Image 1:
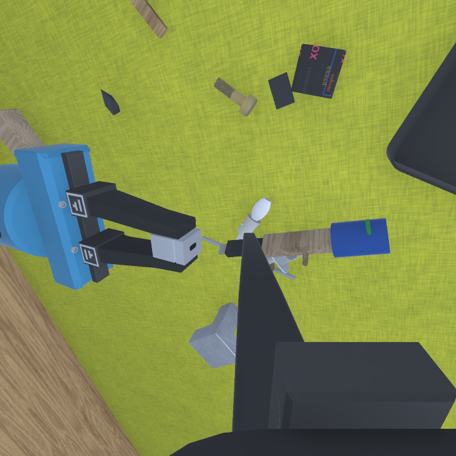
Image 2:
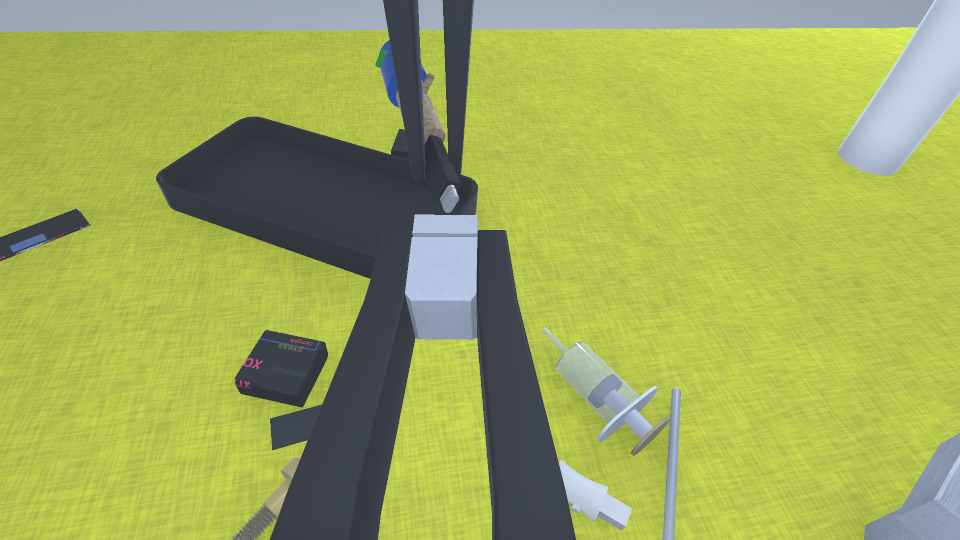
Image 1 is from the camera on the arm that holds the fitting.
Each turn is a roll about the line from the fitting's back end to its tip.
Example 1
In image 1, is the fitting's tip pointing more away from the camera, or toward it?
away
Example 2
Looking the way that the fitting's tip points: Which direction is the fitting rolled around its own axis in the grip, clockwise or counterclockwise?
counterclockwise
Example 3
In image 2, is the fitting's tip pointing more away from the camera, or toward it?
toward
